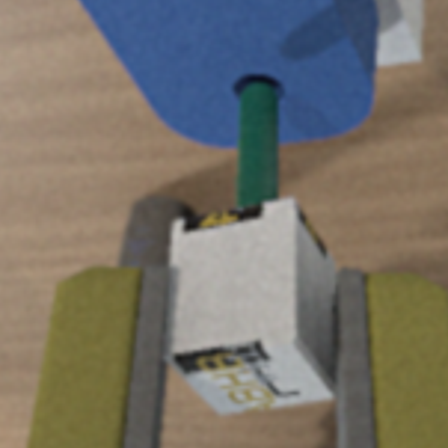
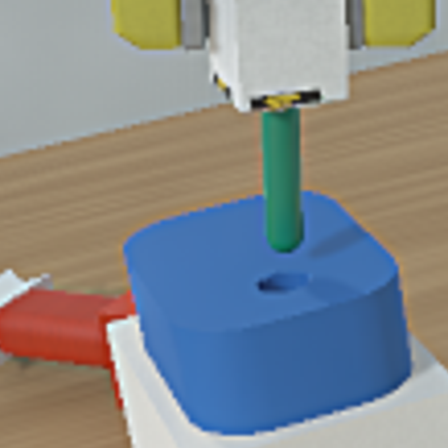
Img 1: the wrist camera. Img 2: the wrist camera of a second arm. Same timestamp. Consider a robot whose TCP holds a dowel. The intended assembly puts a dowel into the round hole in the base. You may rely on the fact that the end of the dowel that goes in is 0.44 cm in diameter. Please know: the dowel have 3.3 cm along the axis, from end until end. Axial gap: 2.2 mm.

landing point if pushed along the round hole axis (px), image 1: (262,72)

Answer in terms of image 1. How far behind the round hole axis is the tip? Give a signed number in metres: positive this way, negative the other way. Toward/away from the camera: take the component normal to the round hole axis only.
-0.0034

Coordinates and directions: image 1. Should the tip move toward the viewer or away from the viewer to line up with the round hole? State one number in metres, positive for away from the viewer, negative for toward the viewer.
0.0034
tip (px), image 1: (259,87)
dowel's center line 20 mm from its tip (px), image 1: (256,248)
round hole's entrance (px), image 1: (259,91)
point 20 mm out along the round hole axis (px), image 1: (232,244)
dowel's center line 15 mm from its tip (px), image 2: (280,127)
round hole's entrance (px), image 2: (283,281)
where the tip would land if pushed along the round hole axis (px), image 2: (288,269)
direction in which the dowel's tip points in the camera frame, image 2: [0.02, 0.89, 0.45]
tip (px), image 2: (285,251)

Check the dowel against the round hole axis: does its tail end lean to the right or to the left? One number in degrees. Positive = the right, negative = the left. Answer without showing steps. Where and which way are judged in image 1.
7

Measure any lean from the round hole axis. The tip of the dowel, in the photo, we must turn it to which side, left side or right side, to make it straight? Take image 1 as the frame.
right
